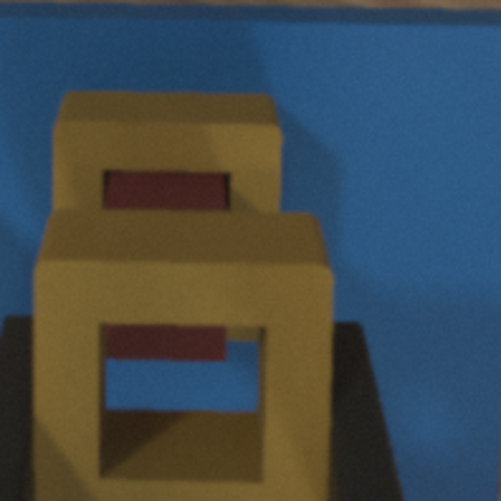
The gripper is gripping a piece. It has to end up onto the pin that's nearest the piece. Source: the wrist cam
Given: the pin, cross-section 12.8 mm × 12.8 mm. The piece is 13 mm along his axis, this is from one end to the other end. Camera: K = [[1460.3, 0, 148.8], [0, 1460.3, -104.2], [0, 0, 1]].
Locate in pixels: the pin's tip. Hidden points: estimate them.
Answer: [163, 300]
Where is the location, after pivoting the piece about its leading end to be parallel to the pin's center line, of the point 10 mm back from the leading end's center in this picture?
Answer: [182, 389]
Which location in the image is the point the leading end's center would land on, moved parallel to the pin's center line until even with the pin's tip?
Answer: [183, 302]
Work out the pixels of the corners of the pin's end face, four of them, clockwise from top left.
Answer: [99, 238], [228, 240], [226, 362], [98, 359]
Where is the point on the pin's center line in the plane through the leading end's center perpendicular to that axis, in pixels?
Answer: [161, 336]
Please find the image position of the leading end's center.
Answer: [182, 338]
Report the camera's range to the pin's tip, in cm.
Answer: 15.1 cm
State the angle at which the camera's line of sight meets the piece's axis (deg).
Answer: 25 degrees
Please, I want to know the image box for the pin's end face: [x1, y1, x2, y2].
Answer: [98, 238, 228, 362]
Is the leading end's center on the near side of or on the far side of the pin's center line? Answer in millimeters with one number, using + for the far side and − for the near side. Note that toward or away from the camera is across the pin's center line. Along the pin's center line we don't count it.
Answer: 0.2
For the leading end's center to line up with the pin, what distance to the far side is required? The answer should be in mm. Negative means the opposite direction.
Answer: -0.2
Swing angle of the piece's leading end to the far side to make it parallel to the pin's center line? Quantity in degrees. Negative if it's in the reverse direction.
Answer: 0
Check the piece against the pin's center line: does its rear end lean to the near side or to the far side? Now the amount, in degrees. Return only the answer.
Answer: 0 degrees
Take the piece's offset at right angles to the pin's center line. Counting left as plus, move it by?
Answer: 2.0 mm
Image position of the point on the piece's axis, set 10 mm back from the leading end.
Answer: [182, 389]
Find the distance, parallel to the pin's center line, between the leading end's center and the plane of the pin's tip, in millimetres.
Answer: 8.0 mm
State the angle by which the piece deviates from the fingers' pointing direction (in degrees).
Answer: 18 degrees
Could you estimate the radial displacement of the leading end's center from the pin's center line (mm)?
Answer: 2.0 mm
